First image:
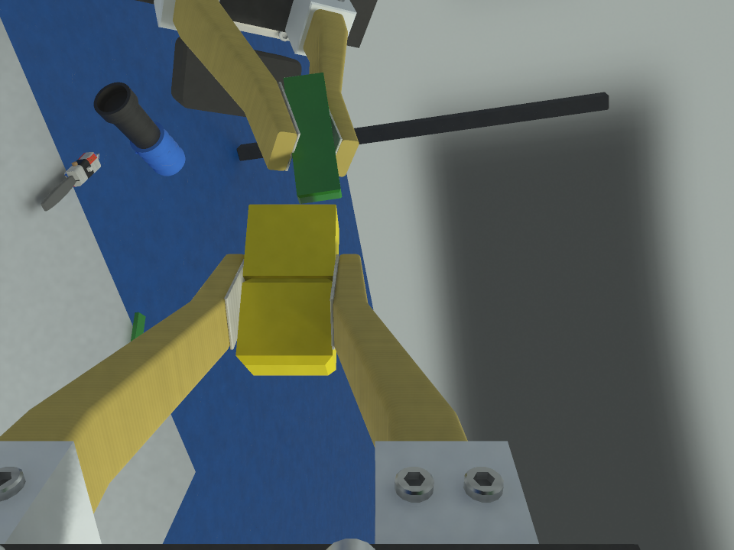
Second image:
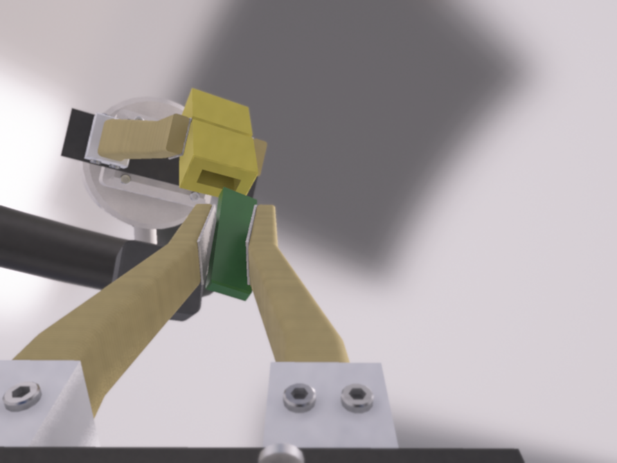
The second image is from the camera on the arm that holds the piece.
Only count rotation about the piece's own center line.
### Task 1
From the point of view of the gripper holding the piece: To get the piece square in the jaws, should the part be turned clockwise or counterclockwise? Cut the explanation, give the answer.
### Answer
Counterclockwise
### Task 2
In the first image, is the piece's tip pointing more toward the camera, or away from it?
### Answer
Toward
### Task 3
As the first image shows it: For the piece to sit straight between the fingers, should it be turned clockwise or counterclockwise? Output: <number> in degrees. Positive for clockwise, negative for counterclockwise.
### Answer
28
